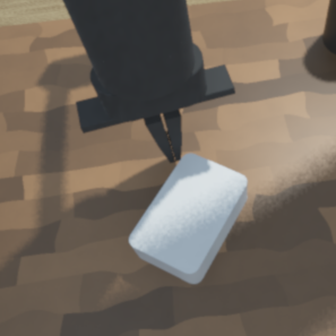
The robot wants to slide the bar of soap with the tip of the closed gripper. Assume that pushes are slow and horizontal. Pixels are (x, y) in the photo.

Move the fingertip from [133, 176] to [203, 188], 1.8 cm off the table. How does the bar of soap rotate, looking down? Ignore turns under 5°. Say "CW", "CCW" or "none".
CW
